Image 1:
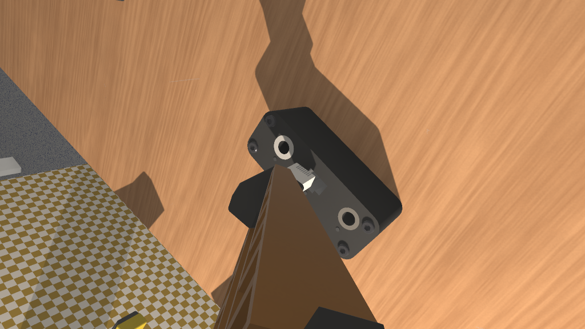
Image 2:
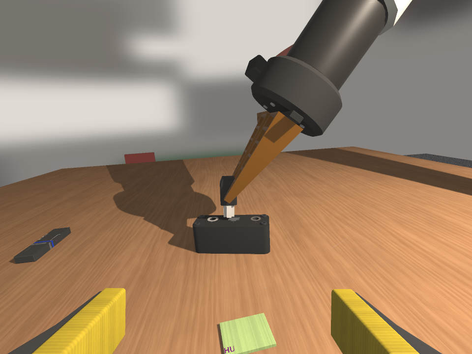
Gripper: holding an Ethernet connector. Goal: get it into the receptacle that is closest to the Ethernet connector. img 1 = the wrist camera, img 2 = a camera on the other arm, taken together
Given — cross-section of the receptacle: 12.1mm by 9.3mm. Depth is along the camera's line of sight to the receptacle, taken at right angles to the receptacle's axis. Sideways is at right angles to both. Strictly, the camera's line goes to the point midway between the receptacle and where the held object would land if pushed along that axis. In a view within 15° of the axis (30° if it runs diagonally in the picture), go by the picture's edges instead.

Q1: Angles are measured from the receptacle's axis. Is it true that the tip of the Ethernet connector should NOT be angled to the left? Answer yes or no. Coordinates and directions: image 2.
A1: yes
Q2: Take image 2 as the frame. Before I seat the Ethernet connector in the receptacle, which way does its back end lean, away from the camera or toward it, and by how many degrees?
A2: Toward the camera, by 5 degrees.
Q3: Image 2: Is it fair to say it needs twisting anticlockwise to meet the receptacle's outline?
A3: No
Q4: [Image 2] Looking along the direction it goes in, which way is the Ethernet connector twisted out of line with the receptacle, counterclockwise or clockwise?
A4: It's twisted 11° counterclockwise out of line.
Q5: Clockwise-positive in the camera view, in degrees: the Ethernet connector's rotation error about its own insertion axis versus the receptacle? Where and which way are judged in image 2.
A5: -11°
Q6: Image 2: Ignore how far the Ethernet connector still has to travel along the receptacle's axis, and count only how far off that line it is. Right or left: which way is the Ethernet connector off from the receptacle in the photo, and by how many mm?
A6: Left, 5 mm
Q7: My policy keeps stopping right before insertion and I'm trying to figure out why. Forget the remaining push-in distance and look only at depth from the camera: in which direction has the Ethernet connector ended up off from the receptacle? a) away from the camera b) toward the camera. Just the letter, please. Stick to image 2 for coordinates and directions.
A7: a
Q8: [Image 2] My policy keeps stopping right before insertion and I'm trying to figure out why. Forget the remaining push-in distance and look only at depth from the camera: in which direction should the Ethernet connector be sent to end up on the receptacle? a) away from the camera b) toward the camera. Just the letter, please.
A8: b
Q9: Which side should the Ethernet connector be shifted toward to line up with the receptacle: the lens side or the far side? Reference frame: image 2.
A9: the lens side
